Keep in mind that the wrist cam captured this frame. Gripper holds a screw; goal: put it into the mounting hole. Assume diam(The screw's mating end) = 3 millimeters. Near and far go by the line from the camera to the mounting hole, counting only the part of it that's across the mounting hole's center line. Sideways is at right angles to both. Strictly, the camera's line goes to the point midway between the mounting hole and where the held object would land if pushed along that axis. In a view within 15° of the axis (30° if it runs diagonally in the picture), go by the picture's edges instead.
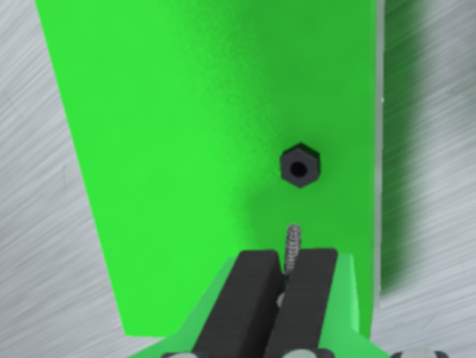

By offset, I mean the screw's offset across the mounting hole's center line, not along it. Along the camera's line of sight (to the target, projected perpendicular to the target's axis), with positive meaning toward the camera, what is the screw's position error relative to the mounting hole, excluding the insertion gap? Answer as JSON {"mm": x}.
{"mm": -2.6}
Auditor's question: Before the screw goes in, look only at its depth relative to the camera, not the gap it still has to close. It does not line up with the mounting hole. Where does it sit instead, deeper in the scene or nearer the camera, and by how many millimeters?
Deeper in the scene, 2.6 mm
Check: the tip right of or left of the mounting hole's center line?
right
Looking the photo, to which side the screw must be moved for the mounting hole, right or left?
Left
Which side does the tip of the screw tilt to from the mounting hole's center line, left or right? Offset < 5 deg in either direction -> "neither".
left
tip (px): (294, 229)
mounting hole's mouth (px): (298, 169)
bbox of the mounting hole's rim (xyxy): [289, 161, 307, 177]
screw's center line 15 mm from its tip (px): (291, 265)
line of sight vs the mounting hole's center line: 24 deg
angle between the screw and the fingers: 9 deg
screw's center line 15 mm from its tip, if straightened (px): (279, 265)
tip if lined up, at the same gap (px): (278, 210)
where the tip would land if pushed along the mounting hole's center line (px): (311, 186)
